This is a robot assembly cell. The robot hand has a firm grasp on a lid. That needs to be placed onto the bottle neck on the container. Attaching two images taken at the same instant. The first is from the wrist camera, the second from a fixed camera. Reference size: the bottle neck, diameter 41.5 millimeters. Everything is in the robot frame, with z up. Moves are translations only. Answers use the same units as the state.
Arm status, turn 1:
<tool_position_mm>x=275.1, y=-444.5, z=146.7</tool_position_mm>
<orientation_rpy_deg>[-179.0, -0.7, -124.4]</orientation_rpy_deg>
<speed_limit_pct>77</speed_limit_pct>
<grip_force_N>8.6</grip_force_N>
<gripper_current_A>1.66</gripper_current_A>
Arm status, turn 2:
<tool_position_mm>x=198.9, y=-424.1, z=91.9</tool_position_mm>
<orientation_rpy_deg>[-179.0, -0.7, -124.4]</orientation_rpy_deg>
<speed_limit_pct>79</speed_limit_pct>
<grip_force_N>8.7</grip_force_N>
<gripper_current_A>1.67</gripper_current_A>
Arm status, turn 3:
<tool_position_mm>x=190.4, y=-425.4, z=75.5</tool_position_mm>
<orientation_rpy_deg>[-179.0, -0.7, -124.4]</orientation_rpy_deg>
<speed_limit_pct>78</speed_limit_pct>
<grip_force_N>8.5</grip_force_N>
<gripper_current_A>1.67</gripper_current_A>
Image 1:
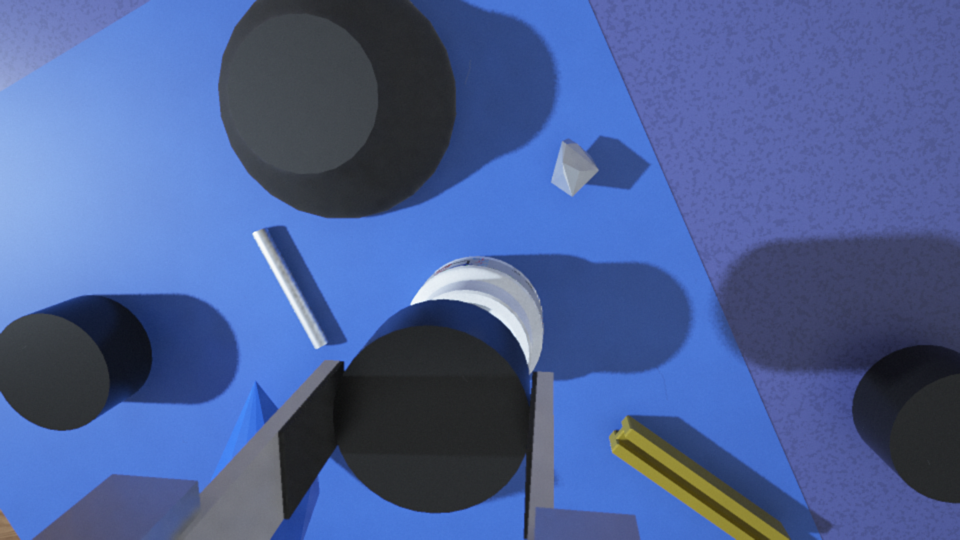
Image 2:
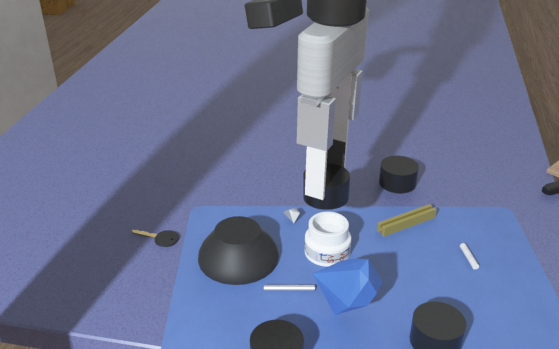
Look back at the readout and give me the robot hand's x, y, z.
x=190.4, y=-425.4, z=75.5
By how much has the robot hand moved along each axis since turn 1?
x=-84.7, y=19.1, z=-71.2
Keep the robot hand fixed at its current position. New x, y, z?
x=190.4, y=-425.4, z=75.5
